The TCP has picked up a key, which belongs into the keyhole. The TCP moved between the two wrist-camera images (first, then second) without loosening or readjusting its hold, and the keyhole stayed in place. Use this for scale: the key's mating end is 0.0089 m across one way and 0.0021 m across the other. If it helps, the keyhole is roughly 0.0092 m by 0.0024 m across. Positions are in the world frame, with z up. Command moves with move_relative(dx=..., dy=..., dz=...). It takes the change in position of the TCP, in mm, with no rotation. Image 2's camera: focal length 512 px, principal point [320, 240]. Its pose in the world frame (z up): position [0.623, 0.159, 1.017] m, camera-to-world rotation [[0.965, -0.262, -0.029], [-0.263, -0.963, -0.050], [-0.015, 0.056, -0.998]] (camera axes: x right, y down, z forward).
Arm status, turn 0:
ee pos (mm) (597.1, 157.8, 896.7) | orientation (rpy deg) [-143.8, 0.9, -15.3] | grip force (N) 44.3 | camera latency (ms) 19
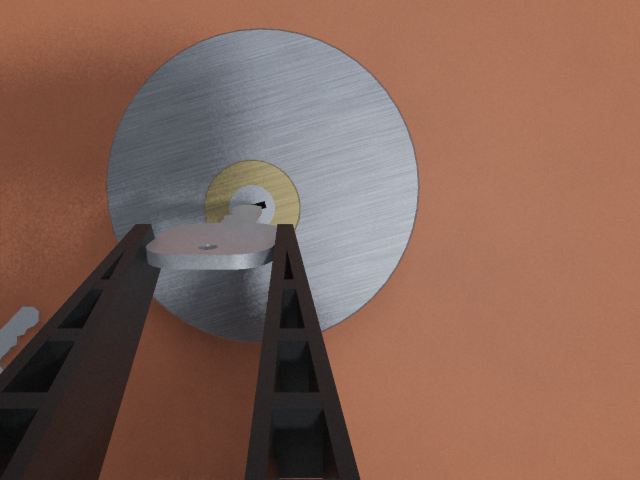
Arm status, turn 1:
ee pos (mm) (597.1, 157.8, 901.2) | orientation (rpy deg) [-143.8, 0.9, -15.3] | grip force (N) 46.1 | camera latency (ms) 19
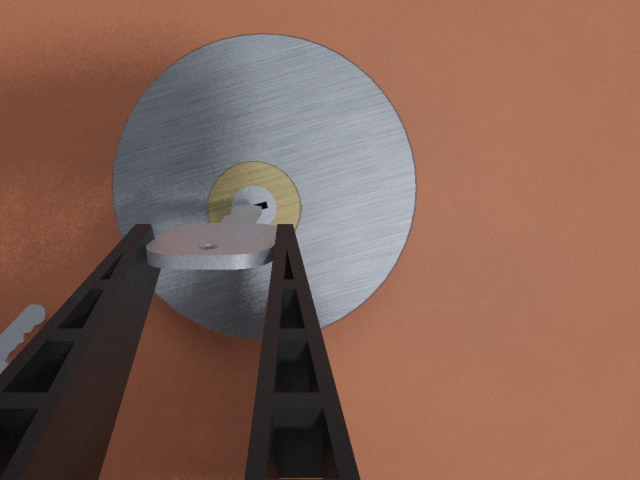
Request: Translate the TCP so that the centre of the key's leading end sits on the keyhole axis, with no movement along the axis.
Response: move_relative(dx=-0.6, dy=0.3, dz=0.0)
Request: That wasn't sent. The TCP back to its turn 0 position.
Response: move_relative(dx=0.0, dy=0.0, dz=-4.5)
